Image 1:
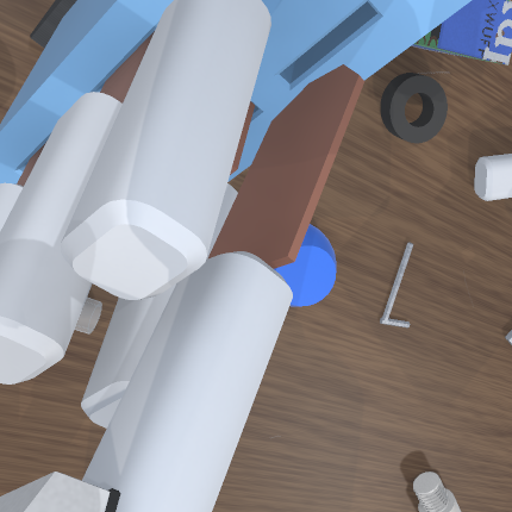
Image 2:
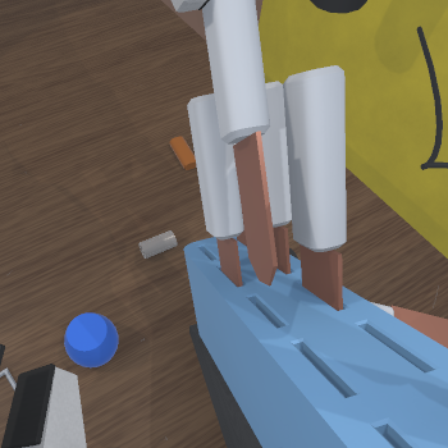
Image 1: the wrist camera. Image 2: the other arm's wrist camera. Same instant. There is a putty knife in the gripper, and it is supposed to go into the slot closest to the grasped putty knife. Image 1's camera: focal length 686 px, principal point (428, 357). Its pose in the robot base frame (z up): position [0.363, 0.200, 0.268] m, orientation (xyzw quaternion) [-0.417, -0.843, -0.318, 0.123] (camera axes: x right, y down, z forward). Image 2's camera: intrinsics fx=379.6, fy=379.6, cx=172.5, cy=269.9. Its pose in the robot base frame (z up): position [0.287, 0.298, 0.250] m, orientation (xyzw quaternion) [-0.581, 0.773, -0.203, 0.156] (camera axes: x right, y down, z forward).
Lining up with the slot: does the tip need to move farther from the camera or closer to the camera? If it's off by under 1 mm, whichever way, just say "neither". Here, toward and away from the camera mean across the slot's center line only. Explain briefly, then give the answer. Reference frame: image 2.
Image 2: tip at (264, 283), slot at (265, 308)
Image 1: tip at (327, 75), slot at (326, 47)
Let g be the gap along the axis, d the offset away from image 2's camera, and s the offset to the right in image 2
s ≈ 0.7 mm
In image 2 it looks 9.2 mm out along the axis: 0.87 g + 0.49 d = 9.2
In image 1 it looks 1.3 mm across the axis (right is positive): -0.84 d - 0.55 s = 1.3
Solving: g = 11.7 mm, d = -2.0 mm
So: farther

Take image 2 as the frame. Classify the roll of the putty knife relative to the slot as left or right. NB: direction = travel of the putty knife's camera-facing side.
left

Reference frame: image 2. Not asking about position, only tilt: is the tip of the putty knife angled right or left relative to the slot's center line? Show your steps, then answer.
Tip at (264, 283)
50 mm back along its center line: (245, 139)
If it were straight, that would be at (250, 137)
The difference has a component of 4.9 px left
At about 3.19 px/mm, that's 4.9 / 3.19 = 1.5 mm
Its rear end leans asin(1.5 / 50) = 2° that way, so its tip points right
So: right

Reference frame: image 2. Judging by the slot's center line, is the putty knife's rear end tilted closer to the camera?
no

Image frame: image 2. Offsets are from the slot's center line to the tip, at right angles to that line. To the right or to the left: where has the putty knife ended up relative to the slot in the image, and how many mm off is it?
To the right, 0.7 mm

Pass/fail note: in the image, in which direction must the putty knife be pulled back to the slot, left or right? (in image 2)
Left
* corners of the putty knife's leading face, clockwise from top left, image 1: (309, 83), (343, 64), (346, 67), (311, 85)
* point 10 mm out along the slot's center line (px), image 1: (320, 75)
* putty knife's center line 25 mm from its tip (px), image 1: (288, 165)
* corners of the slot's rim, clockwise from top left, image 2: (247, 296), (254, 294), (286, 324), (277, 326)
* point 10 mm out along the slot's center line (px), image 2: (263, 284)
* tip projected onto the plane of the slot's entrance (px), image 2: (267, 311)
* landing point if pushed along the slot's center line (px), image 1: (333, 41)
